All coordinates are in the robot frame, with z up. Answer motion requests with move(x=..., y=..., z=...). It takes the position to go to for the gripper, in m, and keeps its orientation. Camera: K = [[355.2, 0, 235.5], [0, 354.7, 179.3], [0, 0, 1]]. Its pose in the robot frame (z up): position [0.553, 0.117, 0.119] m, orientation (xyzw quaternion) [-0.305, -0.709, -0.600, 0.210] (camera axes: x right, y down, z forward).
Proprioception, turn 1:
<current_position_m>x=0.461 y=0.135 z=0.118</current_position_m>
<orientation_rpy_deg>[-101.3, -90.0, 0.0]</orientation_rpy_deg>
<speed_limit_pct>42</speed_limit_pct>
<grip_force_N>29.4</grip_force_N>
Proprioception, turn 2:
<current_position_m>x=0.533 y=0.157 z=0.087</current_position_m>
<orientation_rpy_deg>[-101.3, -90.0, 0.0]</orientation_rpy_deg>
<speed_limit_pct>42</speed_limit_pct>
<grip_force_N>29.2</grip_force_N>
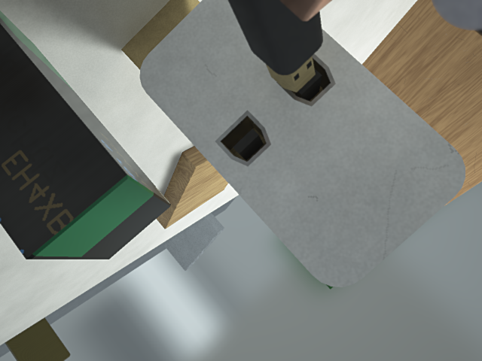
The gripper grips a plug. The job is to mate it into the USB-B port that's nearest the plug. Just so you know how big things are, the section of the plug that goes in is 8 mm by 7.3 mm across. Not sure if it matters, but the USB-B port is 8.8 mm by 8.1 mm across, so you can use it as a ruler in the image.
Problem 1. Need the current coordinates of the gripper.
x=0.533 y=0.157 z=0.087

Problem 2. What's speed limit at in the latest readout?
42%

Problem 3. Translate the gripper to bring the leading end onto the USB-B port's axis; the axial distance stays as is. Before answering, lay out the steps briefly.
Now at x=0.533 y=0.157 z=0.087
Move by x=-0.002 y=0.000 z=0.003
x: 0.533 - 0.002 = 0.531
y: 0.157 + 0.000 = 0.157
z: 0.087 + 0.003 = 0.090
Answer: move(x=0.531, y=0.157, z=0.090)

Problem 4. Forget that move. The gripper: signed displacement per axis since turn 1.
x=0.072 y=0.022 z=-0.031
